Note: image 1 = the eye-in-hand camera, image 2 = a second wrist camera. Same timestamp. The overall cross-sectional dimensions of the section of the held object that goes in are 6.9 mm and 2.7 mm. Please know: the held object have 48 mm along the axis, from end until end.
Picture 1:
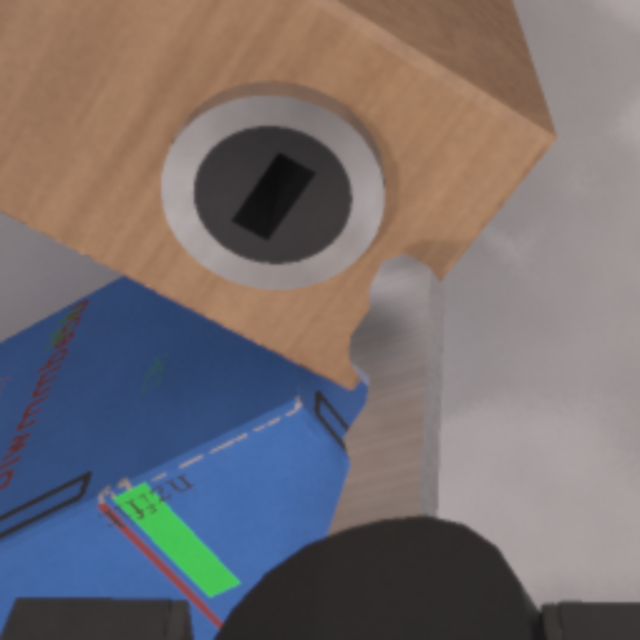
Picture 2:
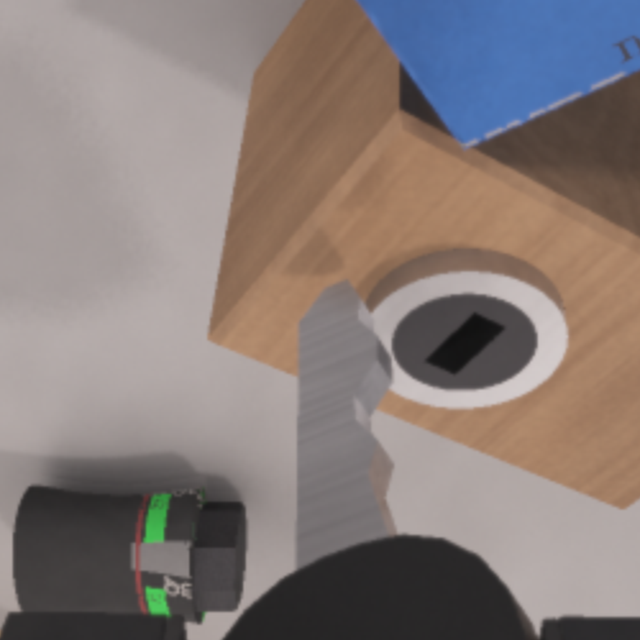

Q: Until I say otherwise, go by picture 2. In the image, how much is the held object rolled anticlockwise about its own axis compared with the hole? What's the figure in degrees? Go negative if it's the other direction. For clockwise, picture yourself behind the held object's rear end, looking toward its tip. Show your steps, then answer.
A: Across its tip, its midline runs from (332, 299) to (354, 290)
Matched to the hole, that would run from (336, 302) to (350, 286)
So it's rolled about 32° clockwise
Final answer: -32

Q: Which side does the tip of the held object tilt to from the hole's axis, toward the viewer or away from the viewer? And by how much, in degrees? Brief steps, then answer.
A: Tip at (343, 294)
20 mm back along its center line: (351, 483)
If it were straight, that would be at (332, 506)
The difference has a component of 20.2 px toward the viewer
At about 8.36 px/mm, that's 20.2 / 8.36 = 2.4 mm
Its rear end leans asin(2.4 / 20) = 7° that way, so its tip points away from the viewer
Final answer: away, 7°

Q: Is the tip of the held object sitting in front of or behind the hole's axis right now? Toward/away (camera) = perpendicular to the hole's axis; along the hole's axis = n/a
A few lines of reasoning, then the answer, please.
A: Picture 2: tip at (343, 294), hole at (464, 344)
Picture 1: tip at (401, 268), hole at (273, 197)
Let g be the gap along the axis, d the offset away from picture 2's camera, and s the offset to the right in picture 2
s ≈ -10.4 mm
In picture 2 it looks -4.7 mm out along the axis: 0.76 g + 0.65 d + 0.05 s = -4.7
In picture 1 it looks 3.9 mm out along the axis: 0.5 g - 0.84 d + 0.2 s = 3.9
Solving: g = 0.4 mm, d = -6.9 mm
Final answer: in front

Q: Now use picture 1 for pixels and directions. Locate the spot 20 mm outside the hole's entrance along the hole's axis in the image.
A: (243, 349)

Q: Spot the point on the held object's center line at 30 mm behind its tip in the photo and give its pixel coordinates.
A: (373, 589)

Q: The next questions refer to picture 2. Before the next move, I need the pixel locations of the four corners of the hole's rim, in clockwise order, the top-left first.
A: (423, 360), (474, 311), (507, 327), (455, 374)

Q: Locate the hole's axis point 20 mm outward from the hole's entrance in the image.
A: (478, 552)

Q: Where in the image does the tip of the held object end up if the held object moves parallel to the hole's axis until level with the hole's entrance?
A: (343, 291)

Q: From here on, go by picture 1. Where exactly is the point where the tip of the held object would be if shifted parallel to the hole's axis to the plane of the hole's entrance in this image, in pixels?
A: (401, 266)
